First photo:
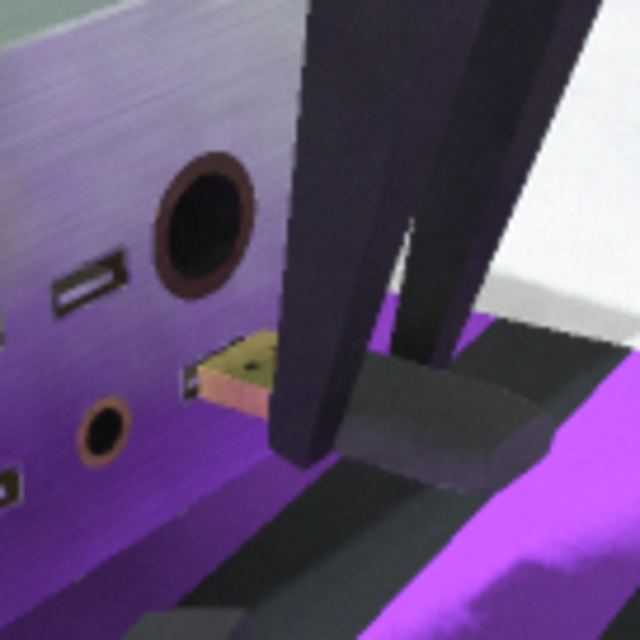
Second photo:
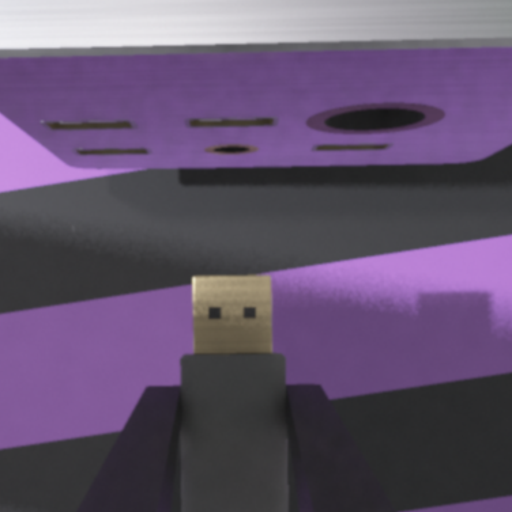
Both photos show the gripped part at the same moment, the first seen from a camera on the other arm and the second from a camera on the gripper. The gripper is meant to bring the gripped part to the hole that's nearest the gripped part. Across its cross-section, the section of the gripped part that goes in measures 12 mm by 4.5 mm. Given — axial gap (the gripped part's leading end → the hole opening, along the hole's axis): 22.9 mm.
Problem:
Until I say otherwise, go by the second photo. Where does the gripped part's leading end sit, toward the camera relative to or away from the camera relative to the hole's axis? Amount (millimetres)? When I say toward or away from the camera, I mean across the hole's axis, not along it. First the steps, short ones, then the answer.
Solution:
The second photo: leading end at (231, 276), hole at (231, 122)
The first photo: leading end at (231, 363), hole at (90, 283)
Let g be the gap along the axis, d the offset away from the second photo's camera, and s the offset to the right in the second photo
s ≈ -0.3 mm
In the second photo it looks 23.2 mm out along the axis: 0.98 g + 0.22 d = 23.2
In the first photo it looks 3.5 mm across the axis (down is positive): 0.82 d - 0.57 s = 3.5
Solving: g = 22.8 mm, d = 4.1 mm
Answer: Away, 4.1 mm
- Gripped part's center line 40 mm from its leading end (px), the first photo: (504, 446)
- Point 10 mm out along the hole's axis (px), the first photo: (150, 304)
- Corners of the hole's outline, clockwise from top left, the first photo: (51, 283), (124, 248), (126, 283), (55, 319)
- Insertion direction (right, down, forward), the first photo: [-0.86, -0.27, 0.43]
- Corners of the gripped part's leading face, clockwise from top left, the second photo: (192, 275), (271, 274), (269, 276), (193, 277)
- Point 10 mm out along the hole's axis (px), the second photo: (232, 189)
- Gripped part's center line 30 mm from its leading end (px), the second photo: (234, 471)
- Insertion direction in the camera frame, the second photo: [-0.01, -1.00, -0.01]
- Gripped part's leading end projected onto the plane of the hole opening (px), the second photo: (229, 128)
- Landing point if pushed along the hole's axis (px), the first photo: (91, 313)
